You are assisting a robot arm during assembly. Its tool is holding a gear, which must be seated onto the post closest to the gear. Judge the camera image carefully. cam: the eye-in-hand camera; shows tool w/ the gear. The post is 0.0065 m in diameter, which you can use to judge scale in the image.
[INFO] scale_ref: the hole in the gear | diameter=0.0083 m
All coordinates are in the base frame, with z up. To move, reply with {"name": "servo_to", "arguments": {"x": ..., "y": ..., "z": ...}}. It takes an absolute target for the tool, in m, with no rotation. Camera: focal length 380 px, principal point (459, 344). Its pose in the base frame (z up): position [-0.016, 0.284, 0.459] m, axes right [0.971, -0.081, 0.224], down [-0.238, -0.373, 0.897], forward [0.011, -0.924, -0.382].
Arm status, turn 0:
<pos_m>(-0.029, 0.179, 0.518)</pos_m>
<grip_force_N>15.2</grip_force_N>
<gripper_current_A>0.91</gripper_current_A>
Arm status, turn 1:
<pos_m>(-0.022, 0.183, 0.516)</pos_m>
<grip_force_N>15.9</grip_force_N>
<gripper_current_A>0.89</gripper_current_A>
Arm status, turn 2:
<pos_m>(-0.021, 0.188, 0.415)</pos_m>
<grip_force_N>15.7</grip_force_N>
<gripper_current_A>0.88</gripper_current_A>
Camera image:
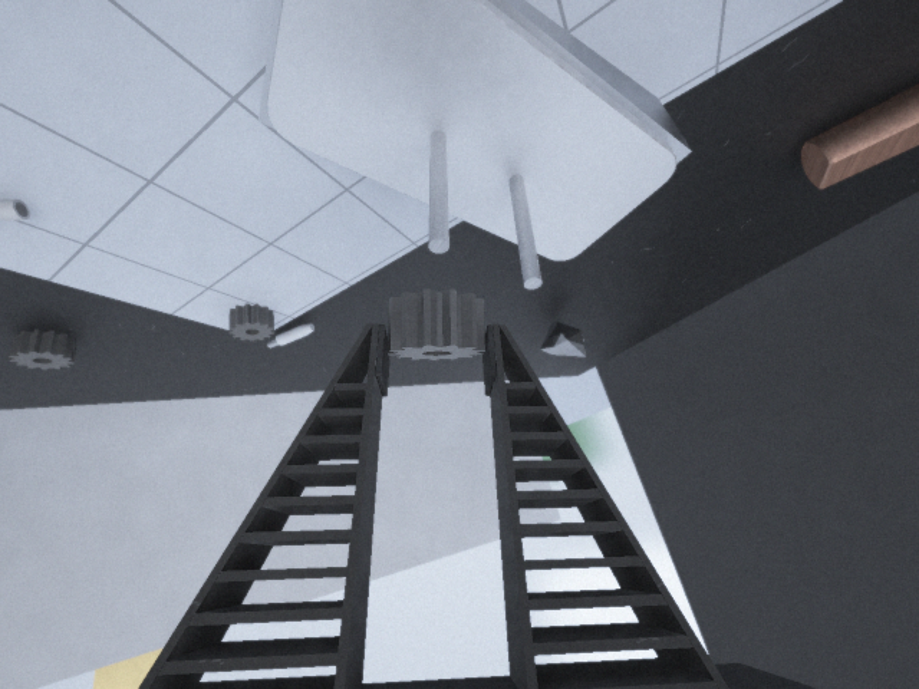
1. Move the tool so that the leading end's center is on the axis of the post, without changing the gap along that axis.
{"name": "servo_to", "arguments": {"x": -0.020, "y": 0.188, "z": 0.415}}
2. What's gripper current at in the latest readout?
0.88 A
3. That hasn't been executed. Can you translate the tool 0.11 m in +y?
{"name": "servo_to", "arguments": {"x": -0.021, "y": 0.298, "z": 0.415}}
